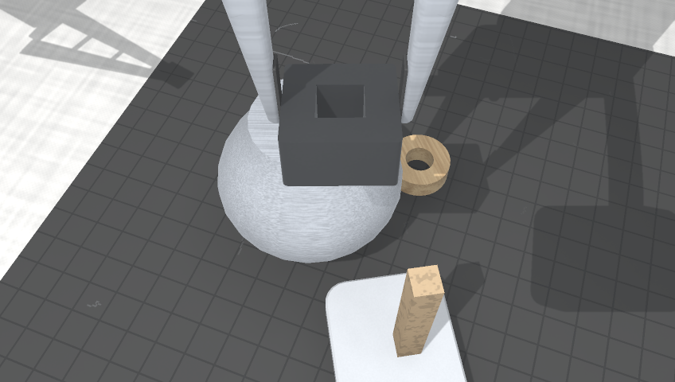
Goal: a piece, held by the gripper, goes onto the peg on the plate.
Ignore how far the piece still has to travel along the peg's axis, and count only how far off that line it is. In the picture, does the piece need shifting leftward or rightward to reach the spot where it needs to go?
It needs shifting rightward.

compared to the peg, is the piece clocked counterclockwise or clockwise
clockwise

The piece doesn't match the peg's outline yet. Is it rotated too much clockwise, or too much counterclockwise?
It's rotated too much clockwise.

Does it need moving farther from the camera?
No.

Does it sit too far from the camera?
Yes.

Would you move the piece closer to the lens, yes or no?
Yes

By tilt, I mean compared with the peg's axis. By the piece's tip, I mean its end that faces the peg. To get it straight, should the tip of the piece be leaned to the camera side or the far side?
Lean it 8° to the far side.

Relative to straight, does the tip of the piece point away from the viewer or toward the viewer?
toward

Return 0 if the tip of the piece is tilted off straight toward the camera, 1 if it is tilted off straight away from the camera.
0
